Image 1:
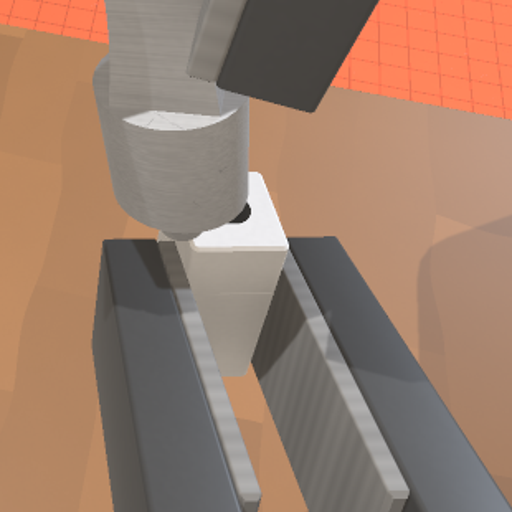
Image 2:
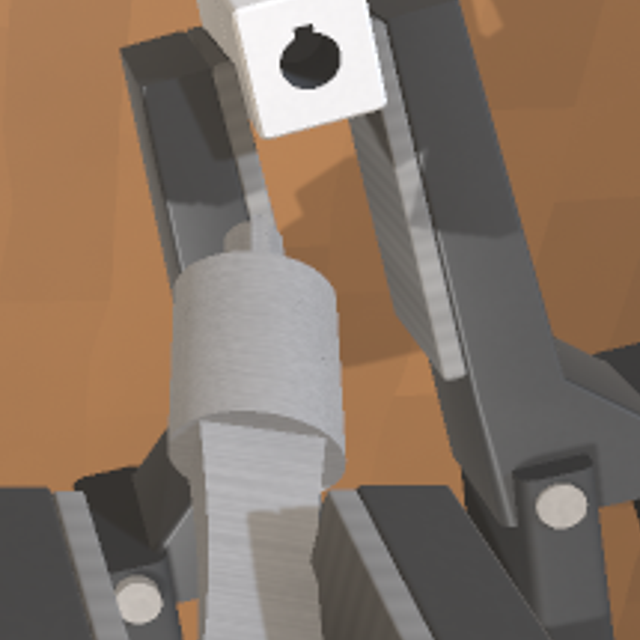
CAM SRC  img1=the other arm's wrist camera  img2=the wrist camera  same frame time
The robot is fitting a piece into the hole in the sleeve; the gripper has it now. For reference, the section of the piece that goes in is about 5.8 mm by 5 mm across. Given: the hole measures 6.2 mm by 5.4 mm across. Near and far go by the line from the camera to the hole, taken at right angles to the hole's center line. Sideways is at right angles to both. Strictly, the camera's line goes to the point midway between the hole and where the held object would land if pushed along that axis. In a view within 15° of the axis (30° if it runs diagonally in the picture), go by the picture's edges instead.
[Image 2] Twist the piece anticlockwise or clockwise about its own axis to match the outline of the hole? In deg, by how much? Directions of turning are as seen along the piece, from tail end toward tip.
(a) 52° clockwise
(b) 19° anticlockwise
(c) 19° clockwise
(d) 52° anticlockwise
b

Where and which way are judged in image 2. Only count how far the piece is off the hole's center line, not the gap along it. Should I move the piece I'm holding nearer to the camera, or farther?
I should move it nearer.

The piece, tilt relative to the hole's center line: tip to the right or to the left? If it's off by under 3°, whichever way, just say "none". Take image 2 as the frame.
right

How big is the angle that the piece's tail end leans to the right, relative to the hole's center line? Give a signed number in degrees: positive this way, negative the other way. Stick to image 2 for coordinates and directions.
-17

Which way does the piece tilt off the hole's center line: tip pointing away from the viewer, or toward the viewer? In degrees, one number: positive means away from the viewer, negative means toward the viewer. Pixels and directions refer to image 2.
-9

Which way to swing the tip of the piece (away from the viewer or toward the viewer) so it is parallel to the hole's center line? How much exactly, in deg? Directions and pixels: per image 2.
9° away

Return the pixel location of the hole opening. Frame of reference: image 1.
(228, 207)

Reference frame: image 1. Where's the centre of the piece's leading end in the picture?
(182, 221)

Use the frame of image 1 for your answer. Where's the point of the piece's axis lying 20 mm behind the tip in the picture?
(172, 113)

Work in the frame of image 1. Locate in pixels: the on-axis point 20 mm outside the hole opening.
(263, 77)

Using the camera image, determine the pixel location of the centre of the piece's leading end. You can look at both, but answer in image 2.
(253, 241)

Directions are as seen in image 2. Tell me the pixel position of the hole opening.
(310, 61)

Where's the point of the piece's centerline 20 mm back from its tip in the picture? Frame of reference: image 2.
(255, 410)

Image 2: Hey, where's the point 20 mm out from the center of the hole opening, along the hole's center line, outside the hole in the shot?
(372, 147)

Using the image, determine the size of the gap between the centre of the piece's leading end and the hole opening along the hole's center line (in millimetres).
9.5

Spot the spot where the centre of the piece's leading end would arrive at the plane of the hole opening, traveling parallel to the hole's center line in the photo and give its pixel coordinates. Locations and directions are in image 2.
(231, 196)

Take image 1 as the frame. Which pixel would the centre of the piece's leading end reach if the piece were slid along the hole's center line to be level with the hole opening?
(168, 280)
